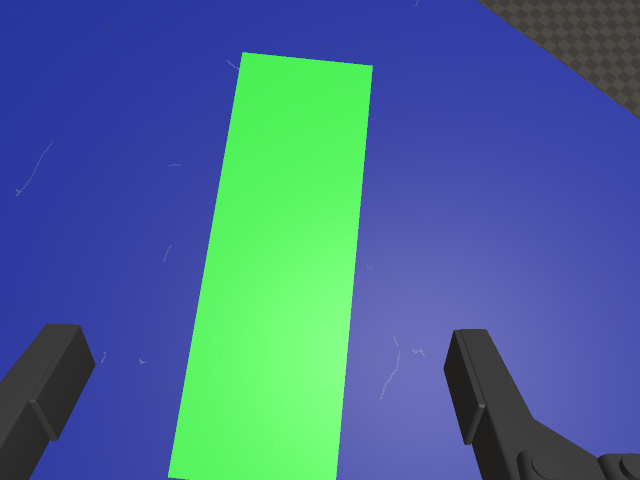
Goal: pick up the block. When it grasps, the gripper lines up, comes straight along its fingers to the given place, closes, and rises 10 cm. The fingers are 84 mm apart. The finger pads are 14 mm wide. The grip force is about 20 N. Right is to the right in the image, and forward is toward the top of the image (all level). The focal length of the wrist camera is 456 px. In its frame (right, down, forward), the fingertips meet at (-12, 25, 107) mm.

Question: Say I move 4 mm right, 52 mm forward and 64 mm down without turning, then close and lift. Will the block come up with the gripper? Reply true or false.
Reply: true
